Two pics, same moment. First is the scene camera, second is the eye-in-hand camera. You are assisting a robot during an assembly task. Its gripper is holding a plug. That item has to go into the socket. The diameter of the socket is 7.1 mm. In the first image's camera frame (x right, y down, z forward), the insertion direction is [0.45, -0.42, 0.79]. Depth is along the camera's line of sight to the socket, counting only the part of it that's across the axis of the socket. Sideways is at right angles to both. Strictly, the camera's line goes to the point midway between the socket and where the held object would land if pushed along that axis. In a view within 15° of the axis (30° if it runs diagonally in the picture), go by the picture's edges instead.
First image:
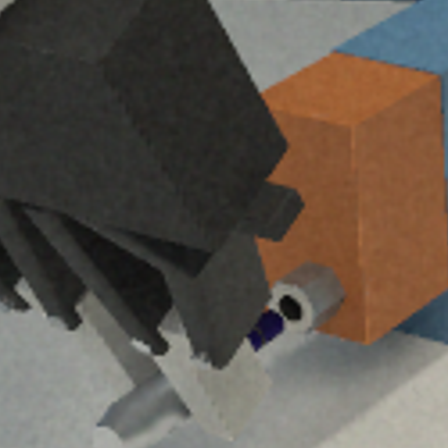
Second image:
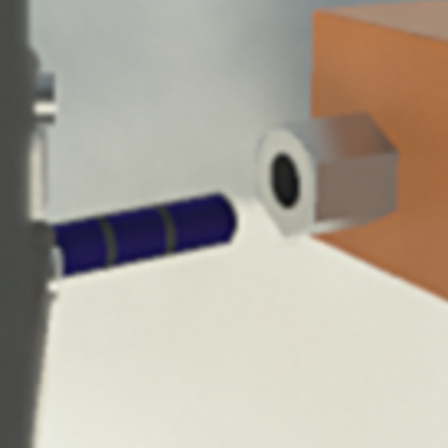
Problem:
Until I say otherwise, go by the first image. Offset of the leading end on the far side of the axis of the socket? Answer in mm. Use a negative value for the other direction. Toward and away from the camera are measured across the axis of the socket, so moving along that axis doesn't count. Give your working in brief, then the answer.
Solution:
The first image: leading end at (276, 320), socket at (290, 308)
The second image: leading end at (229, 217), socket at (285, 180)
Let g be the gap along the axis, d the offset away from the first image's camera, and s the offset downward in the first image
s ≈ 0.3 mm
In the first image it looks 4.3 mm out along the axis: 0.73 g + 0.69 d = 4.3
In the second image it looks 3.2 mm across the axis (down is positive): -0.93 d + 0.37 s = 3.2
Solving: g = 9.0 mm, d = -3.3 mm
Answer: -3.3
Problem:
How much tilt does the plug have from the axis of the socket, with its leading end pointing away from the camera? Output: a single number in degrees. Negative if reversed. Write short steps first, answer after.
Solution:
Leading end at (276, 320)
50 mm back along its center line: (141, 418)
If it were straight, that would be at (134, 415)
The difference has a component of 4.4 px toward the camera
At about 3.02 px/mm, that's 4.4 / 3.02 = 1.5 mm
Its tail end leans asin(1.5 / 50) = 2° that way, so its leading end points away from the camera
Answer: 2
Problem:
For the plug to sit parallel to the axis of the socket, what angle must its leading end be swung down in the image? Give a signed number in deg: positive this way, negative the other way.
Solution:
1
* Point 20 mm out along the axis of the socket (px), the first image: (237, 344)
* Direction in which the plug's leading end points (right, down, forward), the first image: [0.42, -0.43, 0.80]
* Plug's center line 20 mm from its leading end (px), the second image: (74, 247)
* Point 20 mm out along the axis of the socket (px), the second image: (138, 202)
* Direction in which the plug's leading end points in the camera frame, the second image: [0.88, -0.12, 0.45]
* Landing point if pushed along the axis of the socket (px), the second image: (293, 206)
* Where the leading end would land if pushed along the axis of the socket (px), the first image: (299, 304)
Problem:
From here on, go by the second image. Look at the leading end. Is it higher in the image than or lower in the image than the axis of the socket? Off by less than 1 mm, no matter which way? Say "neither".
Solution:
Lower
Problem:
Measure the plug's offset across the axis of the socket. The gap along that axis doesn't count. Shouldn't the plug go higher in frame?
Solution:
Yes
